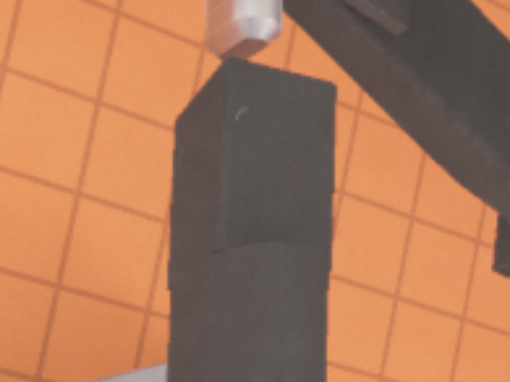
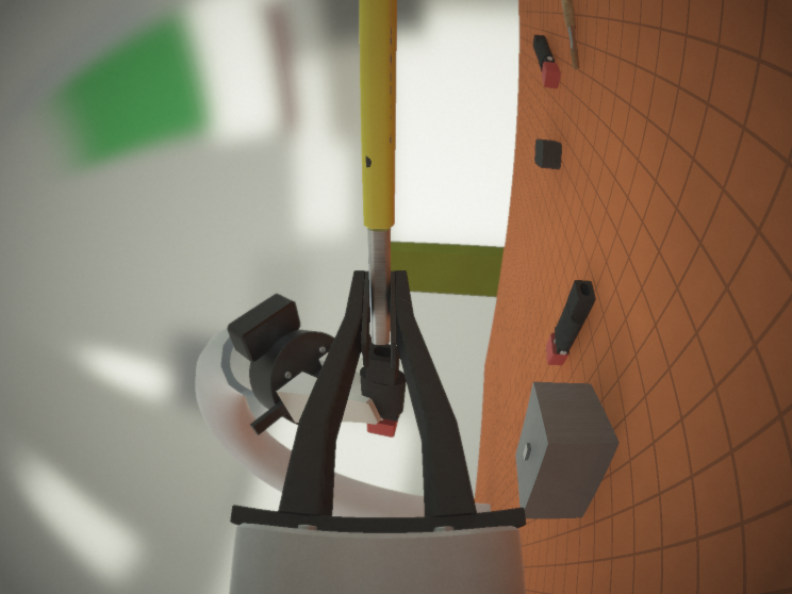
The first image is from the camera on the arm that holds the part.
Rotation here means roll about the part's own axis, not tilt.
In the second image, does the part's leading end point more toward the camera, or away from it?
Toward

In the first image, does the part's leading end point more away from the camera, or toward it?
Away

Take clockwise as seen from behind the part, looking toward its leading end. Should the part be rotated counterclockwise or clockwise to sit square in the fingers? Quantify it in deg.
Counterclockwise, 26°
